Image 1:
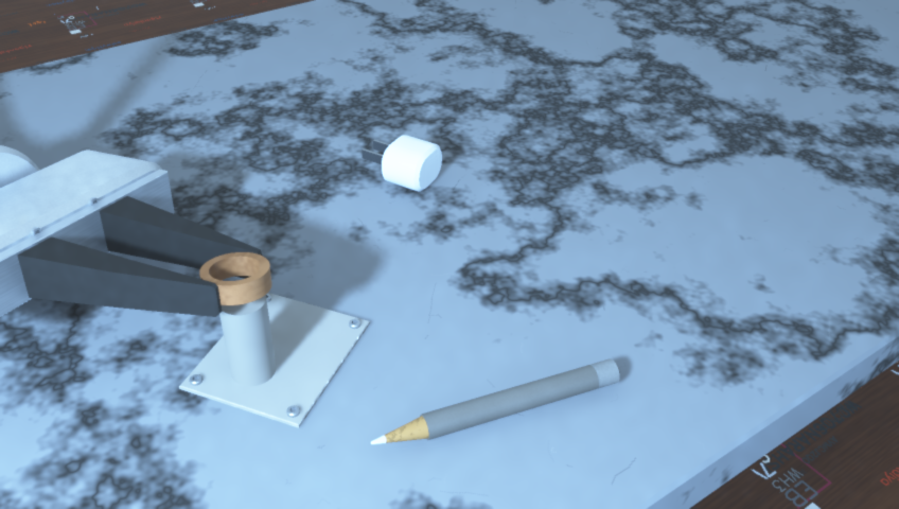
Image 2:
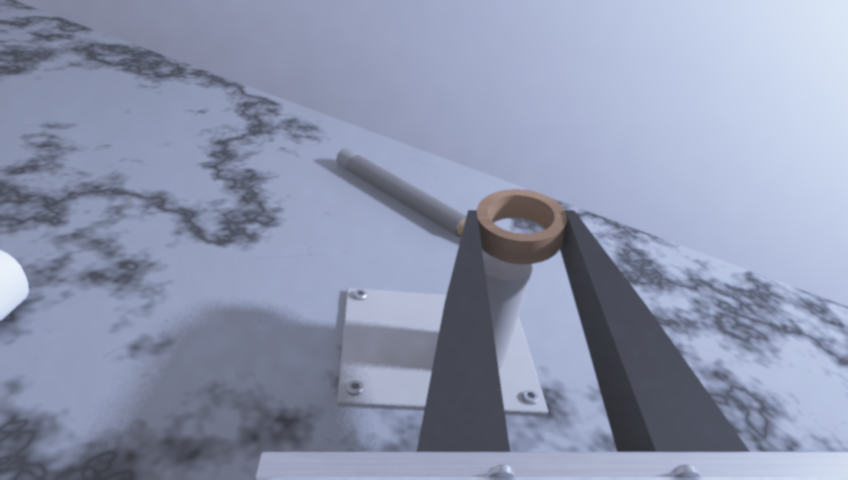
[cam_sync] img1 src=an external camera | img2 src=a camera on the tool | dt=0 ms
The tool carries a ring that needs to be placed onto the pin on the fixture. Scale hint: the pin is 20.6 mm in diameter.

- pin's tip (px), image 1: (242, 299)
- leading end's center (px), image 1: (237, 288)
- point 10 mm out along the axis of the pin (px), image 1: (239, 281)
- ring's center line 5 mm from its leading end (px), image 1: (236, 277)
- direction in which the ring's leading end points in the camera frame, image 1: [0.00, 0.88, 0.48]
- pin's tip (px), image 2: (502, 261)
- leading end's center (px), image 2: (518, 236)
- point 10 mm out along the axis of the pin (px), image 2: (509, 237)
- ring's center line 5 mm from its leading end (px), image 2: (519, 224)
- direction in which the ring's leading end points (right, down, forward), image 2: [0.00, 0.79, 0.62]
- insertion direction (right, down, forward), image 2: [-0.14, 0.83, 0.53]
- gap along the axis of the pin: 10 mm
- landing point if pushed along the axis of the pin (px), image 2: (511, 260)
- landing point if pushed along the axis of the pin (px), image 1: (240, 305)

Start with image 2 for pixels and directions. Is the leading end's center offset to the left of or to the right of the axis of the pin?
right

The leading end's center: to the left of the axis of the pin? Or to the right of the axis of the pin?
right

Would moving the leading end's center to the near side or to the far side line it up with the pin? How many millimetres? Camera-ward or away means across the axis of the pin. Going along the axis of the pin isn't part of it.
near side, 2 mm

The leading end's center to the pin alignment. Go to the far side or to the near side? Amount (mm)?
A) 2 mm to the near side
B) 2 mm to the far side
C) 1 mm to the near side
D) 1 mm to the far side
A

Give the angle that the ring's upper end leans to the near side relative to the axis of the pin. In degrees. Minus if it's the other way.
+8

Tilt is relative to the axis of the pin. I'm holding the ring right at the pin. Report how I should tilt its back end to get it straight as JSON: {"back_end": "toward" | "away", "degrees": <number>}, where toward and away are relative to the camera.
{"back_end": "away", "degrees": 8}

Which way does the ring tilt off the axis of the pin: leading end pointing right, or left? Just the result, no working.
right

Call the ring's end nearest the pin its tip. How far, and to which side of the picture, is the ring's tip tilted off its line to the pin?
6° to the right
